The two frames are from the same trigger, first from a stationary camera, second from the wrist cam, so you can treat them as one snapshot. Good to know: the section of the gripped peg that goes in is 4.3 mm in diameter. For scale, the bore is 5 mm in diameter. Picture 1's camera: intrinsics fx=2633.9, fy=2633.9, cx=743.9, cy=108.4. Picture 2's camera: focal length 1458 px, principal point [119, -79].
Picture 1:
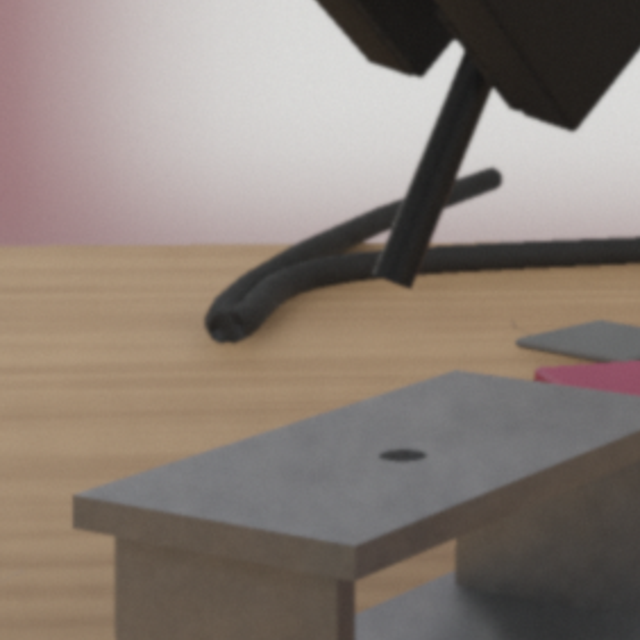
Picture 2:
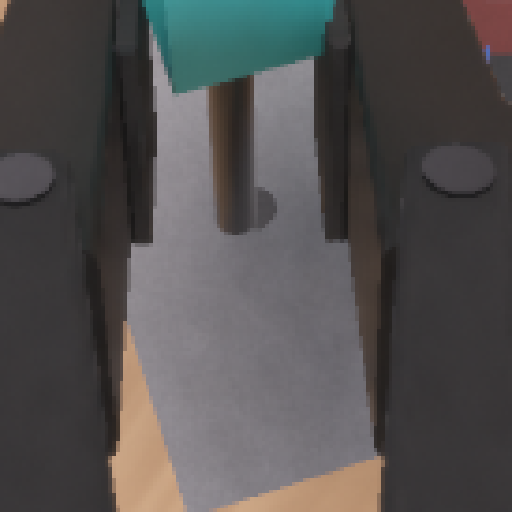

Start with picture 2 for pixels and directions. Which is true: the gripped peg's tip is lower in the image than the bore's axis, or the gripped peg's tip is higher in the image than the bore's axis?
Lower

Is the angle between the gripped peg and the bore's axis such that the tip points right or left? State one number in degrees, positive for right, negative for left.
-6

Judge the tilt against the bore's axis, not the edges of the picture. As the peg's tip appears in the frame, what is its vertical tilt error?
Tip tilted down

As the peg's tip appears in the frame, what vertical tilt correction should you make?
Tip tilted up
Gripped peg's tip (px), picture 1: [392, 282]
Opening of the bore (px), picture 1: [403, 455]
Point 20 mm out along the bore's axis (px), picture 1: [404, 266]
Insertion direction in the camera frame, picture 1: [-0.02, 0.99, 0.12]
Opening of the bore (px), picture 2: [254, 207]
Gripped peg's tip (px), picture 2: [235, 216]
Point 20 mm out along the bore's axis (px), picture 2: [232, 199]
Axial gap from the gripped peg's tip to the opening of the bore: 19 mm
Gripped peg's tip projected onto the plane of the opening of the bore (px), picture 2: [255, 222]
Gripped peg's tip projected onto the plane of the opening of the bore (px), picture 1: [391, 458]

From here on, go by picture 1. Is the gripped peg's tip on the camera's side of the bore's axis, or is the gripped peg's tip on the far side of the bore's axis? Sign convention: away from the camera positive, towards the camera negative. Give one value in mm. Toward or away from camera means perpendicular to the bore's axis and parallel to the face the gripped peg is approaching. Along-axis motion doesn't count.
-1

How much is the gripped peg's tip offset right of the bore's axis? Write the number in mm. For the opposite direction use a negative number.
-1
